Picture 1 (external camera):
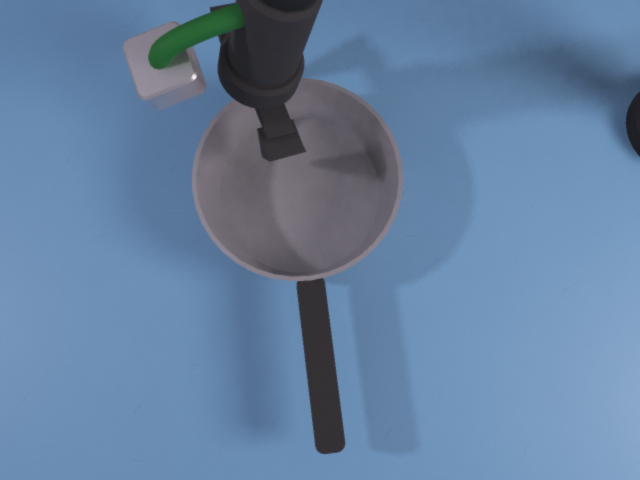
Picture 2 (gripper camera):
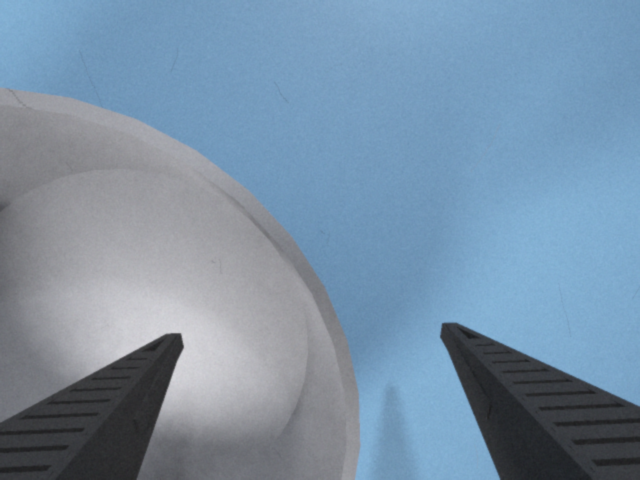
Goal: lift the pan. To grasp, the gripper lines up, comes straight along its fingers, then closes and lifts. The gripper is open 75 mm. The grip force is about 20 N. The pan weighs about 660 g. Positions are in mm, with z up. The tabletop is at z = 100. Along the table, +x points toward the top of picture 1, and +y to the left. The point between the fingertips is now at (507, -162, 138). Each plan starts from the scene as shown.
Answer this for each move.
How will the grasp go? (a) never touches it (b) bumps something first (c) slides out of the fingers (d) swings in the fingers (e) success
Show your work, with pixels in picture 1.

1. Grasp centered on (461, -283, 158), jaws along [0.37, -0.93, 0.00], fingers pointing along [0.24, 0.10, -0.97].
Open fingertips: (354, 174) and (443, 140)
Their height above the table: 58 mm
Way in: clear.
Between the pads: nothing. They close 3 mm short of it.
Answer: a

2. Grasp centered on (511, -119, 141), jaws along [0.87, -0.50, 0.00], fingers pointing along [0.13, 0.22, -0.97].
Open fingertips: (171, 143) and (219, 69)
Their height above the table: 41 mm
Way in: clear.
Between the pads: nothing. They close 16 mm to the side of it.
Answer: a
